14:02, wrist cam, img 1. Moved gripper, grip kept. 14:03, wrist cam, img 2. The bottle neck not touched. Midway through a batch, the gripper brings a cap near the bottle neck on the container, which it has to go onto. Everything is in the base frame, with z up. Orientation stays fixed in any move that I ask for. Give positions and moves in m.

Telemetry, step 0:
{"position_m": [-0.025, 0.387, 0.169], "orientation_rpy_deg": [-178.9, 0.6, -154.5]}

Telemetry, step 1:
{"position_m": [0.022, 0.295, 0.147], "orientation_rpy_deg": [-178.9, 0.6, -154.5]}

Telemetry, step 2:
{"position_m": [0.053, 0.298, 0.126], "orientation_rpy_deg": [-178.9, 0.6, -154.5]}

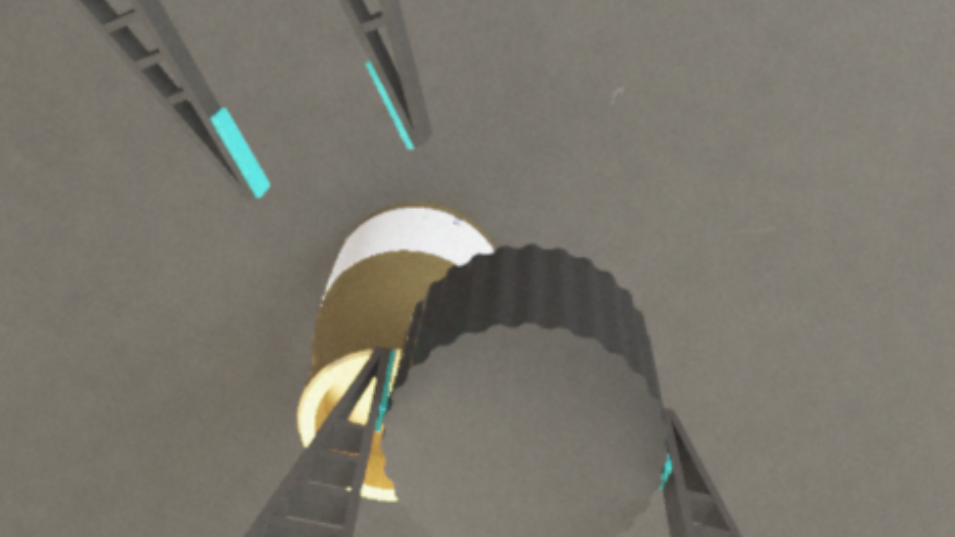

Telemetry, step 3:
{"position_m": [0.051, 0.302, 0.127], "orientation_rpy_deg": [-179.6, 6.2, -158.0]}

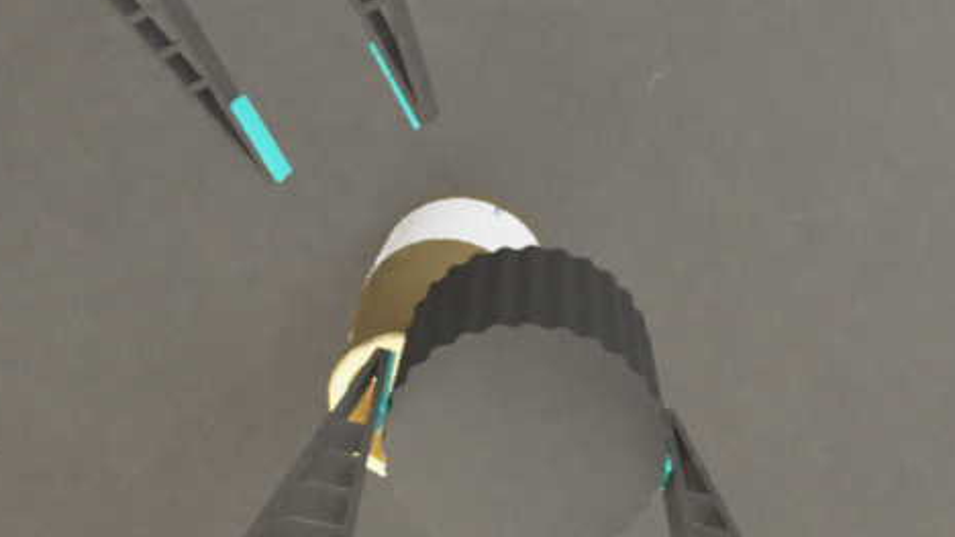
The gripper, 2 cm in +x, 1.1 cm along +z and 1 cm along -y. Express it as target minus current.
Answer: [0.020, -0.010, 0.011]
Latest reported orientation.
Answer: [-179.6, 6.2, -158.0]
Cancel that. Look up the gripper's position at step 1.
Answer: [0.022, 0.295, 0.147]
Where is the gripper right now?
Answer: [0.051, 0.302, 0.127]
